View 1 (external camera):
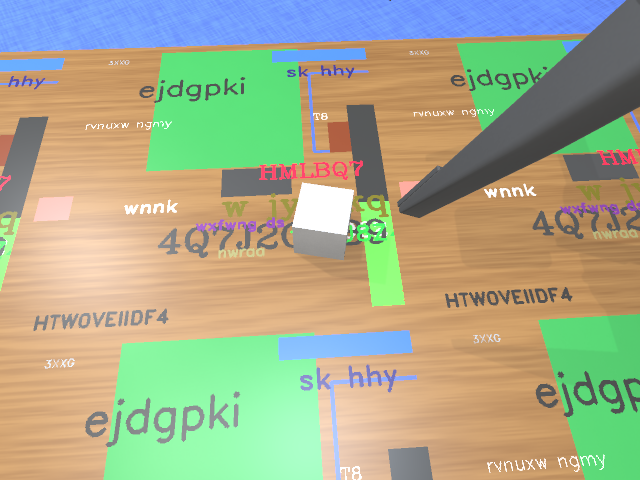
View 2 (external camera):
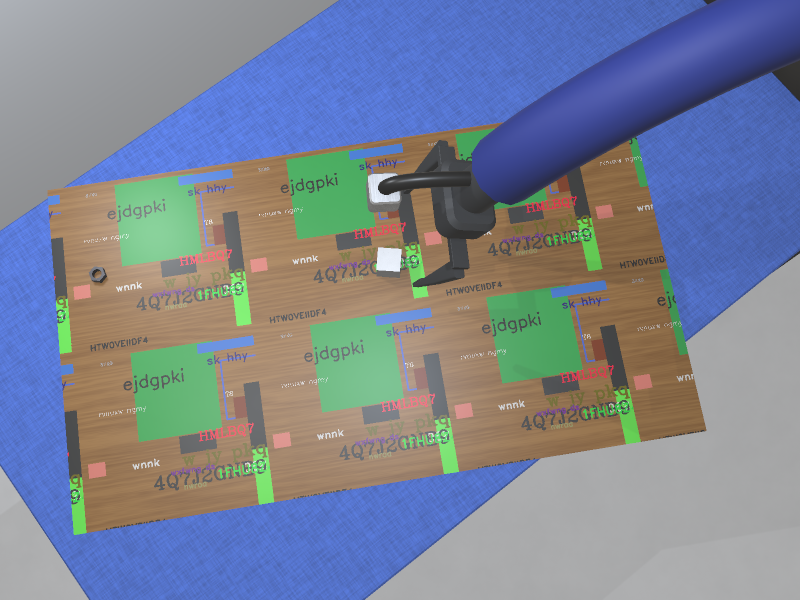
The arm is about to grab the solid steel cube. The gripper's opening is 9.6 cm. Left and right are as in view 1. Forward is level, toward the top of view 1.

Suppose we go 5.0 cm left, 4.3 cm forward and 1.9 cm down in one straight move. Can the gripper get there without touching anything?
Yes.
